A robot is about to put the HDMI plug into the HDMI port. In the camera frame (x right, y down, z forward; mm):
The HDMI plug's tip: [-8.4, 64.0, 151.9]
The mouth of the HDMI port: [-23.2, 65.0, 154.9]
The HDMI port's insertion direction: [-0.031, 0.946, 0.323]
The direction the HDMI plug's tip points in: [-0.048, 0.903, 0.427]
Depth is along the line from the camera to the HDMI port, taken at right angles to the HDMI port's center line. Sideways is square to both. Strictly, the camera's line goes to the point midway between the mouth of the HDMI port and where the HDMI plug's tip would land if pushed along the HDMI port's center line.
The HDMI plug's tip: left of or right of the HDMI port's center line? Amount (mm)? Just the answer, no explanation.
Right, 14.4 mm
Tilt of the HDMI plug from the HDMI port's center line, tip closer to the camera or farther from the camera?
Farther
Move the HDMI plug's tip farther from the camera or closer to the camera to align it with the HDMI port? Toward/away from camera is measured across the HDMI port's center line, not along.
Farther
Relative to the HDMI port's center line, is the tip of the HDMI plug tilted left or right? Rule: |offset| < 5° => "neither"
neither
